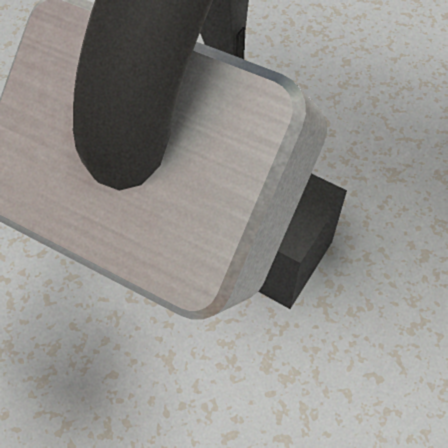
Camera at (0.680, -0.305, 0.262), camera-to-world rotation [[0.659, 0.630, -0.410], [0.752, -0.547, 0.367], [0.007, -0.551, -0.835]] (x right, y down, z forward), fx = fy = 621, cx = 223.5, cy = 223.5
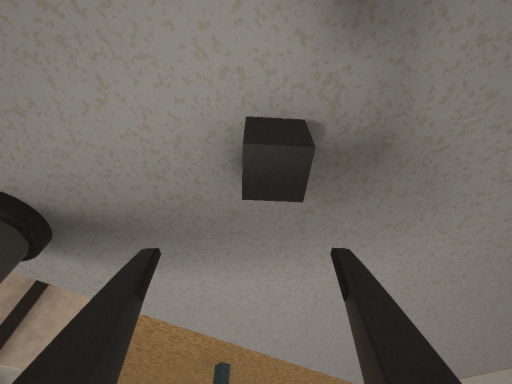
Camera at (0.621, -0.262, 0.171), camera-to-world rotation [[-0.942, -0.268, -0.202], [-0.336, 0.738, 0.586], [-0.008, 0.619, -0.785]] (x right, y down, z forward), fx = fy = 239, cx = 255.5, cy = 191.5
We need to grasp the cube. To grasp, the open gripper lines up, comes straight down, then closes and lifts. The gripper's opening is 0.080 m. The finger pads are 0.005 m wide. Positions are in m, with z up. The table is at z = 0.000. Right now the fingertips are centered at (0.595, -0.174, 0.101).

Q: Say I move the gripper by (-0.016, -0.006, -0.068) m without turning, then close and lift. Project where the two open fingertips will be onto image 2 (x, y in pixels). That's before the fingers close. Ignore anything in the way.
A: (216, 170) and (333, 170)

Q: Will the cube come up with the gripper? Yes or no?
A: Yes

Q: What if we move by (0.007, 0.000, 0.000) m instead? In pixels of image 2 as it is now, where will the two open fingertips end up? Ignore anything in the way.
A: (144, 247) and (317, 247)

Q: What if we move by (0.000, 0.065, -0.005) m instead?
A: (152, 304) and (276, 304)

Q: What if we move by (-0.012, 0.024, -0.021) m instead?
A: (187, 251) and (319, 251)

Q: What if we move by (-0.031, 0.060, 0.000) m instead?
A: (200, 316) and (324, 317)
